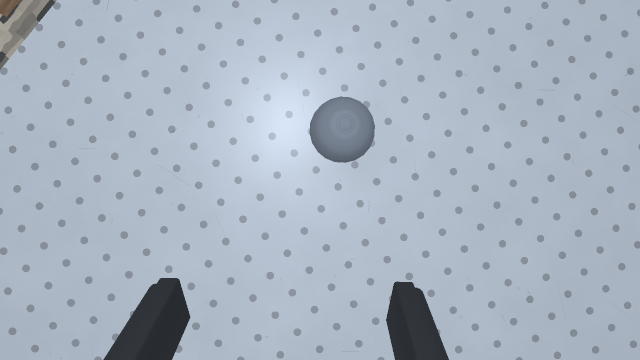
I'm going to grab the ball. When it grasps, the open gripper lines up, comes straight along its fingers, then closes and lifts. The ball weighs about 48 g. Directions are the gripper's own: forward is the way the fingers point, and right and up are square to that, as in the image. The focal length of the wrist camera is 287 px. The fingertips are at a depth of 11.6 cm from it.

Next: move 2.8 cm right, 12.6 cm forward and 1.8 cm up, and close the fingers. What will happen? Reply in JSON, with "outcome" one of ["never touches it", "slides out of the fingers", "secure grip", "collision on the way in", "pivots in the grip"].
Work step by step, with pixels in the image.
Open fingertips: (285, 143) and (393, 145)
Their height above the table: 4.7 cm
Way in: clear.
The fingers overlap it by 0.2 cm from their tips.
They meet a corner or a slope.
That's too steep for friction to hold.
Answer: {"outcome": "slides out of the fingers"}
